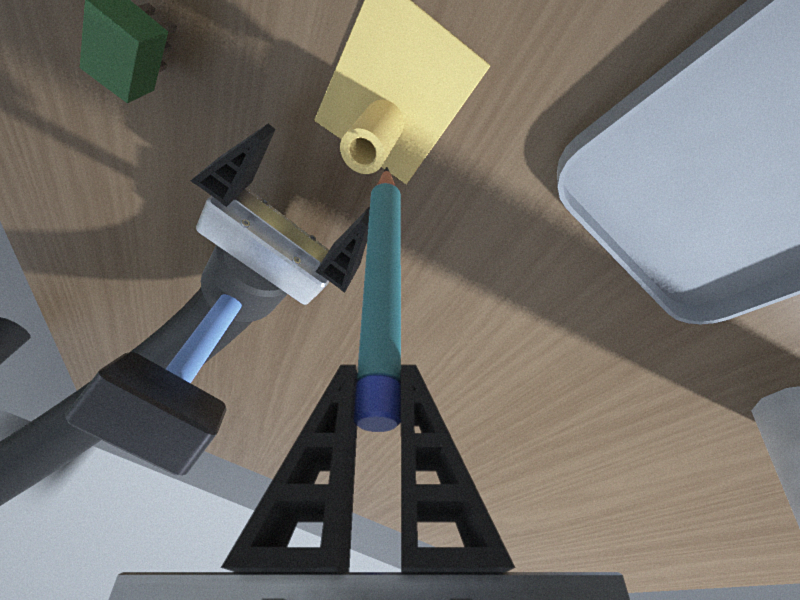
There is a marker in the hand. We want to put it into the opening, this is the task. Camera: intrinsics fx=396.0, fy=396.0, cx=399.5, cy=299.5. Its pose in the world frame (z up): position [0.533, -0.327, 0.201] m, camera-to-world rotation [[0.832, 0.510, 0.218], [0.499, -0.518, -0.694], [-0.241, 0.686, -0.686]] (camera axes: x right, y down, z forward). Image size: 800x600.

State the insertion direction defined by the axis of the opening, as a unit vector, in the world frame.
[0.00, 0.00, -1.00]
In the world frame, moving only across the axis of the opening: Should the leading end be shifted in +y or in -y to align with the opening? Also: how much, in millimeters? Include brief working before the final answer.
Move right ≈ -16.2 mm, along [0.86, 0.51, 0.00]
Move down in the image ≈ 0.8 mm, along [0.51, -0.86, 0.00]
y: -16.2 × 0.51 + 0.8 × -0.86 = -9.0 mm
Answer: -y, 9.0 mm
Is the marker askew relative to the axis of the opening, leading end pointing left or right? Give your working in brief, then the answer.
Leading end at (386, 168)
50 mm back along its center line: (383, 245)
If it were straight, that would be at (350, 232)
The difference has a component of 32.0 px right
At about 2.67 px/mm, that's 32.0 / 2.67 = 12.0 mm
Its back end leans asin(12.0 / 50) = 14° that way, so its leading end points left
Answer: Left
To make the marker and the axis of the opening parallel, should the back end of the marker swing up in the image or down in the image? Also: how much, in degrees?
Up, 6 degrees
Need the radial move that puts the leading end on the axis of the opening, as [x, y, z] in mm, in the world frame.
[-13.5, -9.0, 0.0]
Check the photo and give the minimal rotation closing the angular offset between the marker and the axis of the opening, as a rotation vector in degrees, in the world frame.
[2, -15, 0]
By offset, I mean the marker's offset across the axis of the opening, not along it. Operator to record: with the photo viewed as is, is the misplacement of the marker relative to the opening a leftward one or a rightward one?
Rightward
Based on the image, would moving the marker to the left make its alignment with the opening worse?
No
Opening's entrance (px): (362, 152)
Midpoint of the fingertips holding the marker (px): (379, 375)
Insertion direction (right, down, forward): [0.24, -0.69, 0.69]
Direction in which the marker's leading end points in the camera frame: [0.00, -0.77, 0.63]
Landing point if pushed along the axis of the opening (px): (394, 154)
